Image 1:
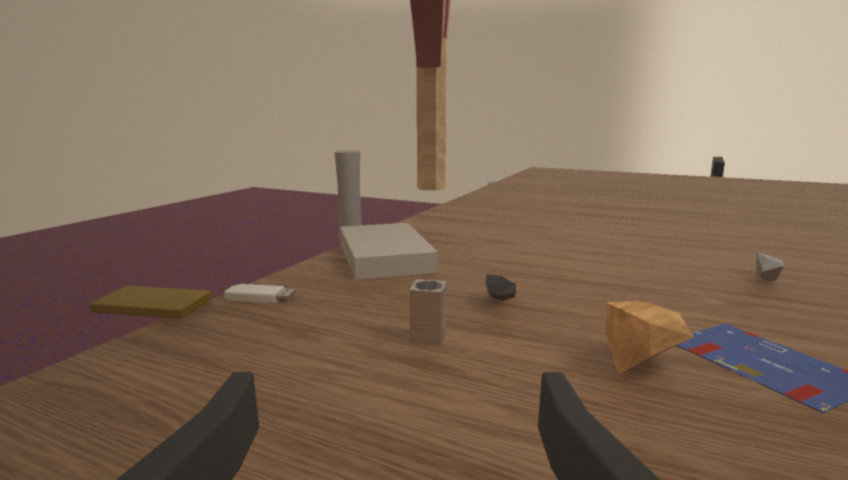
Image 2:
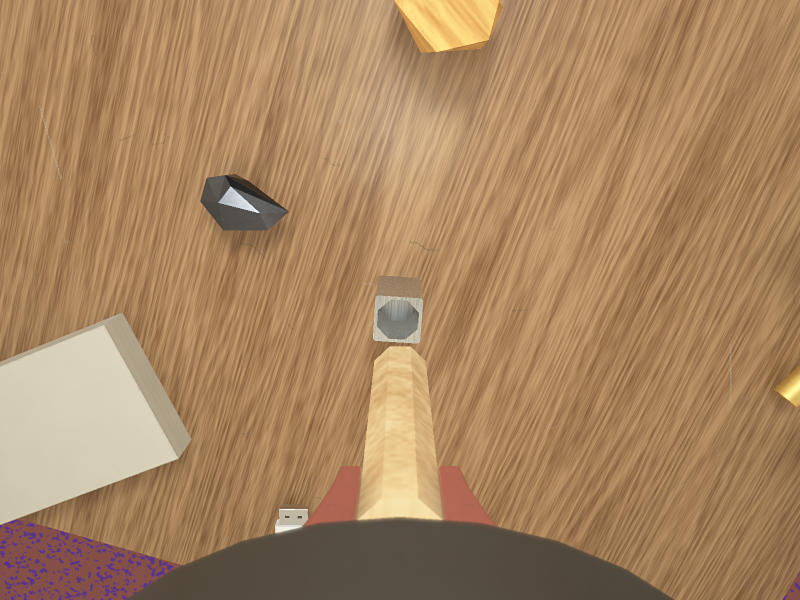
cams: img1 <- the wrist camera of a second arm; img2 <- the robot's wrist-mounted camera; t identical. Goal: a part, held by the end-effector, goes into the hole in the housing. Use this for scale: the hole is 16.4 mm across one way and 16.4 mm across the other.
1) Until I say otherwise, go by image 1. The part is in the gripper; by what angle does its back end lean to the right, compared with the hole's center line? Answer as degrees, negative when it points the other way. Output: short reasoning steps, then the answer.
Leading end at (431, 188)
50 mm back along its center line: (431, 96)
If it were straight, that would be at (431, 96)
The difference has a component of 0.2 px to the left
At about 1.86 px/mm, that's 0.2 / 1.86 = 0.1 mm
Its back end leans asin(0.1 / 50) = 0° that way
Answer: 0
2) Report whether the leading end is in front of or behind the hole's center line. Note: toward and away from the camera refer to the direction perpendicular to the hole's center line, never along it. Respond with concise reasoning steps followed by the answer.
Image 1: leading end at (431, 188), hole at (428, 285)
Image 2: leading end at (399, 370), hole at (397, 319)
Let g be the gap along the axis, d the offset away from image 1's camera, and s the offset to the right in image 1
s ≈ 1.9 mm
In image 1 it looks 54.5 mm out along the axis: 0.94 g + 0.34 d = 54.5
In image 2 it looks 0.8 mm across the axis (right is positive): -0.99 d - 0.13 s = 0.8
Solving: g = 58.4 mm, d = -1.1 mm
Answer: in front
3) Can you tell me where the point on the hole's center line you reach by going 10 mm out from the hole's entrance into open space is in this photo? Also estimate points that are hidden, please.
(428, 269)
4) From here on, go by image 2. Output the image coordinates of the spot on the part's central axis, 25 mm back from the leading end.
(399, 406)
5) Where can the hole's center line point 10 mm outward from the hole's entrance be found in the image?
(397, 327)
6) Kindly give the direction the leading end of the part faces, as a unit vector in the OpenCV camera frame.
[0.00, -0.27, 0.96]
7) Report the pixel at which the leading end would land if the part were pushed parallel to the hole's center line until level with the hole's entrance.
(399, 314)
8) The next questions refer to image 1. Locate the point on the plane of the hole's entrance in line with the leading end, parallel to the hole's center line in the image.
(431, 286)
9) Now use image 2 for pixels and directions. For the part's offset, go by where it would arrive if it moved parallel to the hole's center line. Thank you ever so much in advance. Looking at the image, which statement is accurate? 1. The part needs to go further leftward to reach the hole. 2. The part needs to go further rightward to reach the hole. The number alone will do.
1
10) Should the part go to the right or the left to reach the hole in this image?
The left
